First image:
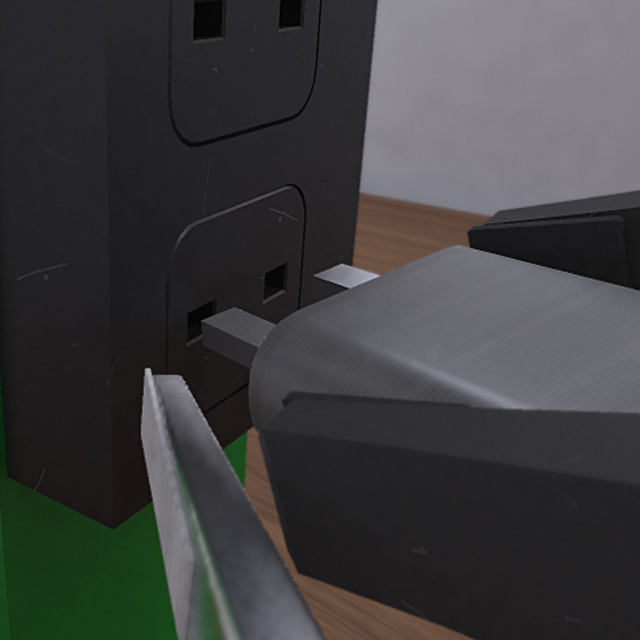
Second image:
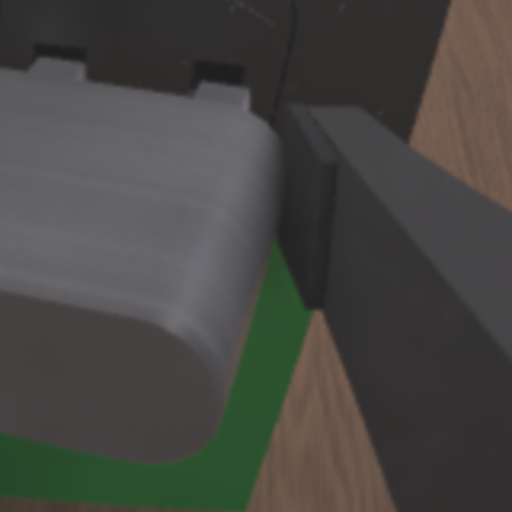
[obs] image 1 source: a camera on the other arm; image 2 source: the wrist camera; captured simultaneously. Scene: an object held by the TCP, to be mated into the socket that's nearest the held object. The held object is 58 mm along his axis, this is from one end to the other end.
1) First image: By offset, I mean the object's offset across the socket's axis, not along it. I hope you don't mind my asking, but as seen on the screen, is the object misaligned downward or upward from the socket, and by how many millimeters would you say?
Upward, 1.0 mm
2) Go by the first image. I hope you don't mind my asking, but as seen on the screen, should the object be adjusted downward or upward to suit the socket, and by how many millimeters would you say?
Downward, 1.0 mm
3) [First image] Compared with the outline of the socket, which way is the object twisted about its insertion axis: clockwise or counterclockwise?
It's twisted counterclockwise.
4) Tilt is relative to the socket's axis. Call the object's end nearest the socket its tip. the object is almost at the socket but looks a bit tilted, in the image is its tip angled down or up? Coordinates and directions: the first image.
its tip is angled up.
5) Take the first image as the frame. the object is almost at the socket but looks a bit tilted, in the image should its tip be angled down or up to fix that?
its tip should be angled down.
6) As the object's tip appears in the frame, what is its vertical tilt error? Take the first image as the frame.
Tip tilted up
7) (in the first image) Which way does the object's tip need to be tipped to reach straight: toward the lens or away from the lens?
Toward the lens, by 17°.
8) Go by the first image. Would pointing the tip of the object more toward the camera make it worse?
No
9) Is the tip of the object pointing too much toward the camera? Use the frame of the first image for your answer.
No
